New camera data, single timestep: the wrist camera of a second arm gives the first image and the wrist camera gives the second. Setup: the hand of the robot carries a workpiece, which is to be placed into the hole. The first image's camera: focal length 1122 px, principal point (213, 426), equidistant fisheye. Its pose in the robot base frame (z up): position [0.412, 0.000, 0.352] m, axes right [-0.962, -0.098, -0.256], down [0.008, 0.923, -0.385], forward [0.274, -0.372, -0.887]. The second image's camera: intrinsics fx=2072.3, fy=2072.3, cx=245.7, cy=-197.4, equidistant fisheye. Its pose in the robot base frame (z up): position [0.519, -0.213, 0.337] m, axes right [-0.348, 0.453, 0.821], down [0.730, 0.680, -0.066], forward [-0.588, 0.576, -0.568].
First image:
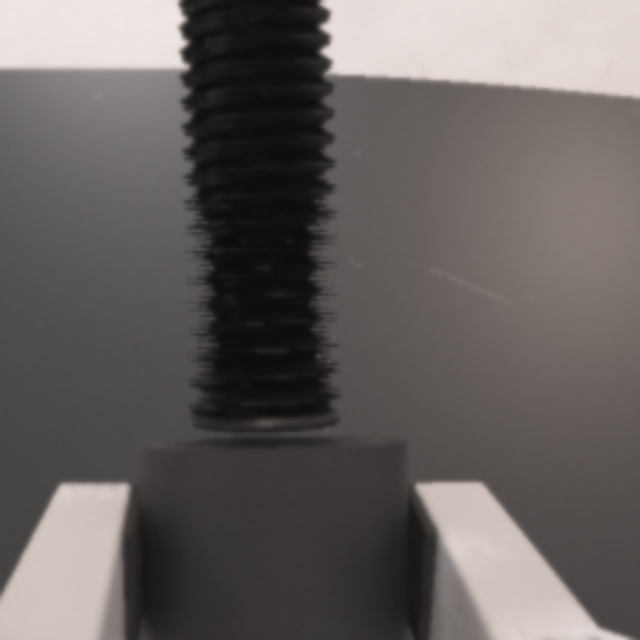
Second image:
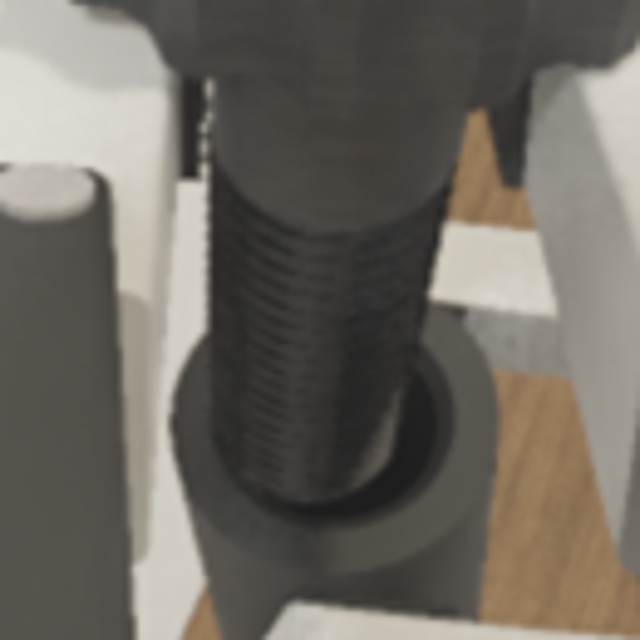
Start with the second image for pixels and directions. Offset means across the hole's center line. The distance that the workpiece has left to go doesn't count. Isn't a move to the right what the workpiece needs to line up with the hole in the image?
Yes
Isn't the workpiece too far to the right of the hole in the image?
No
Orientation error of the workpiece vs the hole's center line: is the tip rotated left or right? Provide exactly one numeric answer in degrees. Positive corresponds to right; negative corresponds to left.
-5
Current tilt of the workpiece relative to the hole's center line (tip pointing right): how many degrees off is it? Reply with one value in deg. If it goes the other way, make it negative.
-5
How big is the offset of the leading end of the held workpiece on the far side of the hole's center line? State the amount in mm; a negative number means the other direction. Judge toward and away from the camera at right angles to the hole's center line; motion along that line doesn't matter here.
-0.4
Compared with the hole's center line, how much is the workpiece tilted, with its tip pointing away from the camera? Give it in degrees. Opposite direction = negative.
1
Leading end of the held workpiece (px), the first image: (265, 423)
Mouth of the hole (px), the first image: (273, 441)
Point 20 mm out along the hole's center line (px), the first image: (270, 281)
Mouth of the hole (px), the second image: (334, 417)
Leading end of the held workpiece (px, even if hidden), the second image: (303, 415)
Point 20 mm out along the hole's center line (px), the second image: (327, 332)
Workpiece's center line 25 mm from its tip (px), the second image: (315, 307)
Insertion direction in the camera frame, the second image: [0.07, 0.64, 0.76]
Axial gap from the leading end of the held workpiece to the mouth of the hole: 2.1 mm
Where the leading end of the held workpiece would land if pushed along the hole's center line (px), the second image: (304, 423)
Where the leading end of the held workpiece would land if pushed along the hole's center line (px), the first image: (265, 440)
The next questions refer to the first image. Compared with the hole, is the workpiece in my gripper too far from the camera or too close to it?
It's too far from the camera.
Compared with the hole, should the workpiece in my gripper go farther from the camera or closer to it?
It should go closer to the camera.
